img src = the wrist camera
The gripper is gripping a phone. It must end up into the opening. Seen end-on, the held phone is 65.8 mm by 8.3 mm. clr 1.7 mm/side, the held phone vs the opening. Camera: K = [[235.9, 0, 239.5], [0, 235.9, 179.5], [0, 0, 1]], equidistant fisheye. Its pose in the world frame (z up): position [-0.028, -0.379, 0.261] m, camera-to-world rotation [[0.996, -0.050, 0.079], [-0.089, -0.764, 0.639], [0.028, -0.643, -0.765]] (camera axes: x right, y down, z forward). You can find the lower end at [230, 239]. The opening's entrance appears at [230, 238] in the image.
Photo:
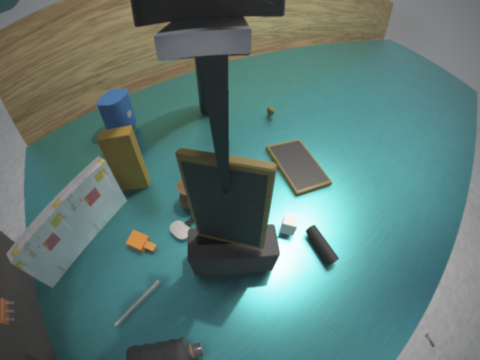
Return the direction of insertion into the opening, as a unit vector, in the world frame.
[0.00, 0.00, -1.00]
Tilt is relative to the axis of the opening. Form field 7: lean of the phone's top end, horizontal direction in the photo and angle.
Left, 2°
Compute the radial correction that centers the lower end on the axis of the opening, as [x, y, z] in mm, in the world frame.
[0.0, 5.4, 0.0]
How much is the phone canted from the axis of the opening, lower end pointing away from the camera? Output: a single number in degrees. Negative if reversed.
-3
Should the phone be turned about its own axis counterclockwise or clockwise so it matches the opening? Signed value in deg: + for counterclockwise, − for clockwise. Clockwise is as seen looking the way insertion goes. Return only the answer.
+19
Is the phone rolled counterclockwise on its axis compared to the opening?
No
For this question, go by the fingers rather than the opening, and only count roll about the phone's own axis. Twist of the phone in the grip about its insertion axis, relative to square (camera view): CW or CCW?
CW
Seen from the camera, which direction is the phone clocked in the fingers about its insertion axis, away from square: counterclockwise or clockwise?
clockwise
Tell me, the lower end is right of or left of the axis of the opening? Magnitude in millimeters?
Right, 0.3 mm
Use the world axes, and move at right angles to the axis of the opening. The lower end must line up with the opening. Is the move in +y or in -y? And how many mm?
+y, 5.4 mm
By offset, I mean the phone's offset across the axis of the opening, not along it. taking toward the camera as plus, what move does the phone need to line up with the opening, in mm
-5.4 mm
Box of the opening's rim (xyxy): [195, 231, 264, 244]
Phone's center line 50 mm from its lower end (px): [227, 209]
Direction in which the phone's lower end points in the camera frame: [0.01, 0.68, 0.74]
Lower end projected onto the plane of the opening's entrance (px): [230, 242]
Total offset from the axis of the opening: 5.4 mm
